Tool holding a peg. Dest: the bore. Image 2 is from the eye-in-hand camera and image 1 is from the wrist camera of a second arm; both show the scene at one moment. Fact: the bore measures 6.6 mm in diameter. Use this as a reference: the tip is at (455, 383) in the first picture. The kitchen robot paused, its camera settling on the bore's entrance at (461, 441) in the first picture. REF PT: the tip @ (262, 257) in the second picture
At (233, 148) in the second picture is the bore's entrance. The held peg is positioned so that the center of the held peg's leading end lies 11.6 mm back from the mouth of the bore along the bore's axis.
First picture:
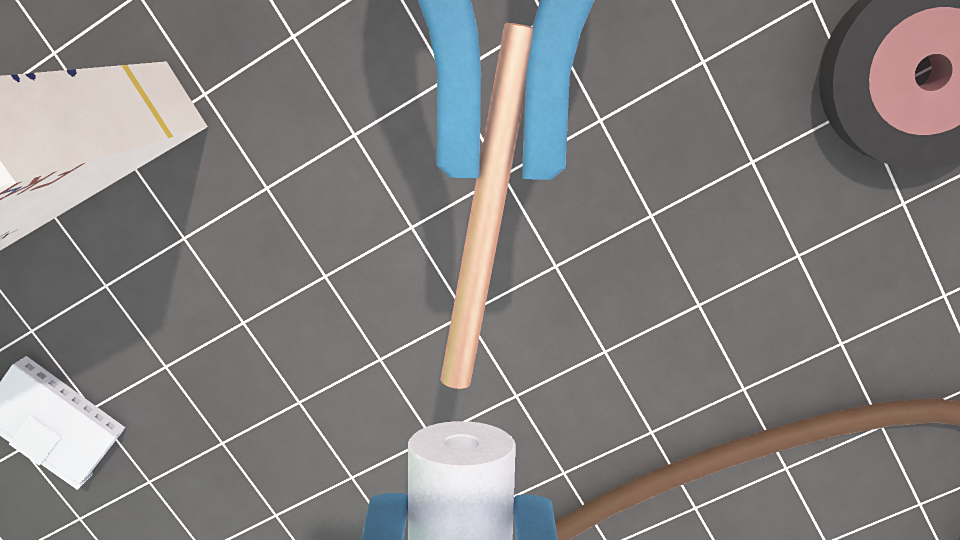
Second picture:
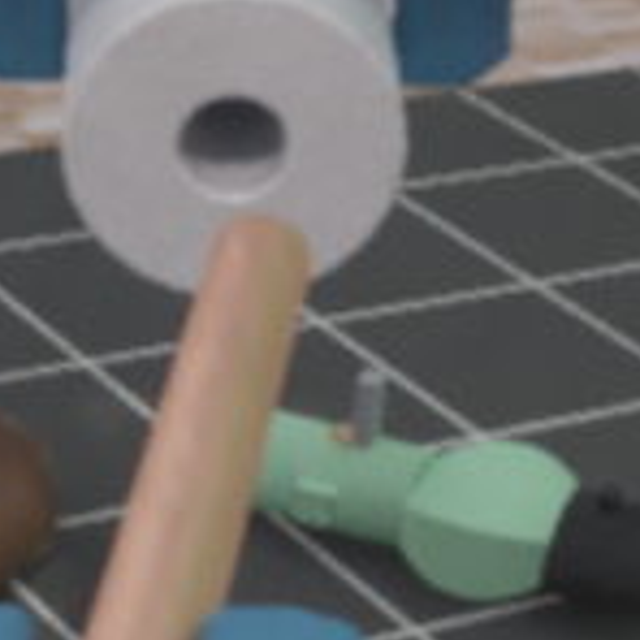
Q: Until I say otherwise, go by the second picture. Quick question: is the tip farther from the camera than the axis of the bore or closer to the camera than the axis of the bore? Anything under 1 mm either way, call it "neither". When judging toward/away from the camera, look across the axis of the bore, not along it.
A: farther

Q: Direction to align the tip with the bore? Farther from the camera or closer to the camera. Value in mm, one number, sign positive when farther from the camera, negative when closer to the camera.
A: -1.3

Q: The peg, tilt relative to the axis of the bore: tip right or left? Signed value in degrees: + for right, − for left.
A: 9

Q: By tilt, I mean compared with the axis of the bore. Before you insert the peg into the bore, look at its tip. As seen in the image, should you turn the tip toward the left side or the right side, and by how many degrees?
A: The left side, 9 degrees

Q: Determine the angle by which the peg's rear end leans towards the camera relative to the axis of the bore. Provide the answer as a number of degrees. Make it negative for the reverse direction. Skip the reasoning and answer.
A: 1

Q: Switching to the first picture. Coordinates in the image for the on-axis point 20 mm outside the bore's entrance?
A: (463, 343)

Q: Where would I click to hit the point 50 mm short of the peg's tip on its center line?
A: (503, 122)

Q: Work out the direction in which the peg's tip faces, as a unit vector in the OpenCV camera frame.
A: [-0.18, 0.96, 0.23]

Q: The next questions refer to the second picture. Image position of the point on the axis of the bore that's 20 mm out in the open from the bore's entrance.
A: (239, 310)

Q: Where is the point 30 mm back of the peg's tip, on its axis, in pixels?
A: (180, 535)

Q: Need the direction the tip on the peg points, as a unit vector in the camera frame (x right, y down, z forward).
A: [0.16, -0.30, 0.94]

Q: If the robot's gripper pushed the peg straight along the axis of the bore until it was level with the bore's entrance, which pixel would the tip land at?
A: (257, 166)

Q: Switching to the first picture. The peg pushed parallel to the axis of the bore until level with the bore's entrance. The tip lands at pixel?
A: (454, 439)
